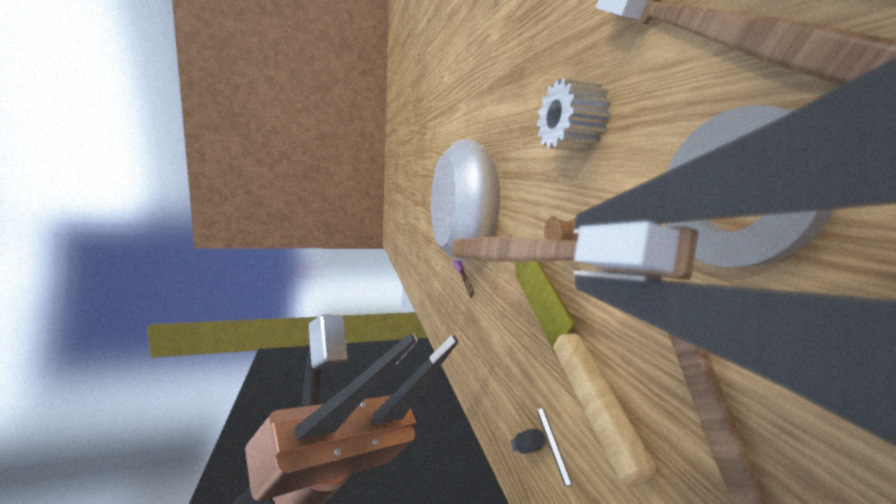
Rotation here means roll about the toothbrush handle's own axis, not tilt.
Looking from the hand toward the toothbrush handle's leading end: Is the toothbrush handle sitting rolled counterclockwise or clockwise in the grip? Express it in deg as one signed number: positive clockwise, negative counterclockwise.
10.9
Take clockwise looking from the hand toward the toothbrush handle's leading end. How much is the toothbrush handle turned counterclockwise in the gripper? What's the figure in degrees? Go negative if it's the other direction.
-10.9
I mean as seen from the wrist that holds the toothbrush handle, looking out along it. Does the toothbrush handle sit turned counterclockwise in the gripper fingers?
No
